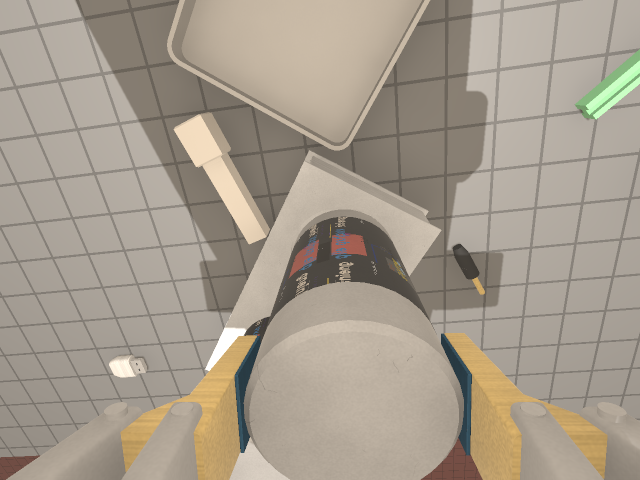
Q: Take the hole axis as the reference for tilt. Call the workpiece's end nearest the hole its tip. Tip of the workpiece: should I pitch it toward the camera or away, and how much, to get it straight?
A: Toward, 6°

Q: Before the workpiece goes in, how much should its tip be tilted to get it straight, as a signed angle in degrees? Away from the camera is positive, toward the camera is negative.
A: -6°

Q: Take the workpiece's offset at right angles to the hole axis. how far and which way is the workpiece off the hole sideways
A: 1.4 mm right

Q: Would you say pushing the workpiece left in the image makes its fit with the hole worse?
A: No

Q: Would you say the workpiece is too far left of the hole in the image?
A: No
